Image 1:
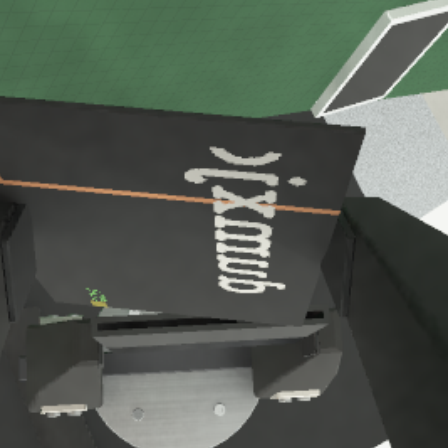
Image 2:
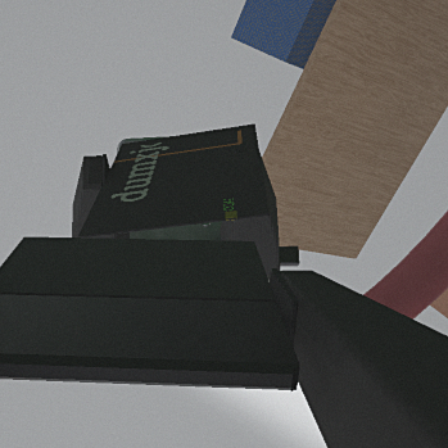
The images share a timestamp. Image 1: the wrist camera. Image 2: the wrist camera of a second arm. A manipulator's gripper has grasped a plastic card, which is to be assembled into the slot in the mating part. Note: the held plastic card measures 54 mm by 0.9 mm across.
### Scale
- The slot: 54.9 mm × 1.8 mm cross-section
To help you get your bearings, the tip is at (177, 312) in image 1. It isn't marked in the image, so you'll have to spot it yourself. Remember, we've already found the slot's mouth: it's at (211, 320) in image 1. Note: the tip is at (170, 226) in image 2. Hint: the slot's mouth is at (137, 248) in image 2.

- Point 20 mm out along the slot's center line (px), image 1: (214, 310)
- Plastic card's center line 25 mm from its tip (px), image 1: (168, 277)
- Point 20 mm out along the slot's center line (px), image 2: (142, 225)
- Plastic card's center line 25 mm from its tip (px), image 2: (176, 192)
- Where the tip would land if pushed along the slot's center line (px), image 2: (169, 248)
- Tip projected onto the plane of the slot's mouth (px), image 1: (178, 322)

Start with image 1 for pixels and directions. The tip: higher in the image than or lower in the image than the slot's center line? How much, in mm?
0.4 mm lower

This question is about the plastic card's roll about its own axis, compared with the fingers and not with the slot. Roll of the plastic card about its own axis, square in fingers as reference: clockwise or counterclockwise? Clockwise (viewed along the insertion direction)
Clockwise

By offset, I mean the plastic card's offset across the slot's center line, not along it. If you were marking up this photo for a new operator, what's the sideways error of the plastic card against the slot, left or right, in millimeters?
Left, 8.0 mm

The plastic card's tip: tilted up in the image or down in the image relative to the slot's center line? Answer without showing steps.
Down

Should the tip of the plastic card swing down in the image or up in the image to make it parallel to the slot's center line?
Up

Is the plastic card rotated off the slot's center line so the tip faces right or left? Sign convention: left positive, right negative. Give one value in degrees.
-4

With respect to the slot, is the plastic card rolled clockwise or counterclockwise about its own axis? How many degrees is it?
10° clockwise

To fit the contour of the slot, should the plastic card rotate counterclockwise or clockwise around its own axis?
Counterclockwise

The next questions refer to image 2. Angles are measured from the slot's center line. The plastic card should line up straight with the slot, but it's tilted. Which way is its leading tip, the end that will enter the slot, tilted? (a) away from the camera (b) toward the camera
a
